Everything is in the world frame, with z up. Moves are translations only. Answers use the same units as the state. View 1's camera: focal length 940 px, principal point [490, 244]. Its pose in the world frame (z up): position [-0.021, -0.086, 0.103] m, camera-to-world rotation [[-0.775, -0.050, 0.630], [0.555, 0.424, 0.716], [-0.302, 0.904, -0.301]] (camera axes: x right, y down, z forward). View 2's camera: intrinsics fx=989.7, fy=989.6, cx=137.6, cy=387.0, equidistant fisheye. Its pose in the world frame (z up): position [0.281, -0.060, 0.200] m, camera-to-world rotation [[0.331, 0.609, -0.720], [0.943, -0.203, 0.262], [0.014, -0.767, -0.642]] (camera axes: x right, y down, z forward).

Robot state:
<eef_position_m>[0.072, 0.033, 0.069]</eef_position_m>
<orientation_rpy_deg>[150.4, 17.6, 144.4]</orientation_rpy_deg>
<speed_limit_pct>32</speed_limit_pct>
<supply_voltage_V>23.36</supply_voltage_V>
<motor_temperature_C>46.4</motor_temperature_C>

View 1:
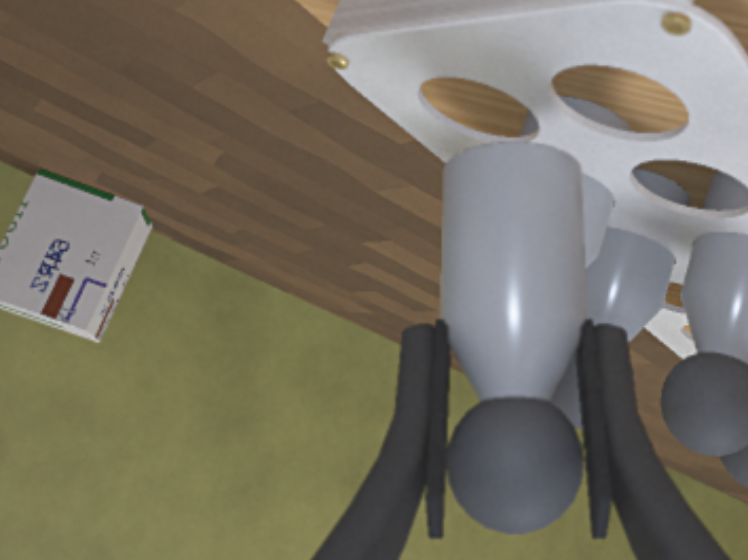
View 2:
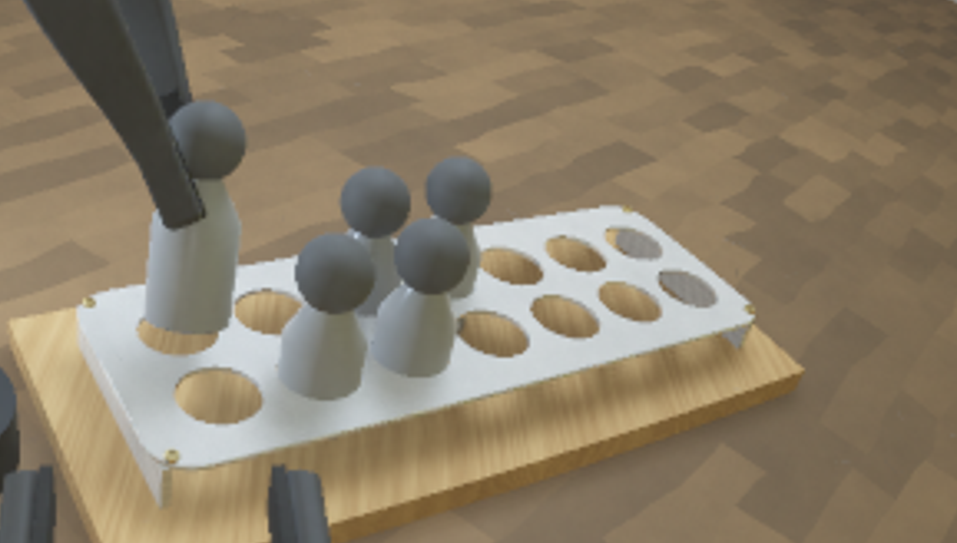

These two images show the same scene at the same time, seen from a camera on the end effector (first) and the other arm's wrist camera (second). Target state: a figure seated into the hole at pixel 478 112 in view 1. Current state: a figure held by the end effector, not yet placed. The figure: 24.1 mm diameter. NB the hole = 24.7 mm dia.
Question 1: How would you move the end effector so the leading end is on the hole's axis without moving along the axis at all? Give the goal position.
[0.088, 0.037, 0.069]

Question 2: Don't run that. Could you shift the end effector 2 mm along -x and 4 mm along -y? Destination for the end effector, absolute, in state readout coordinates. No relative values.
[0.070, 0.029, 0.069]
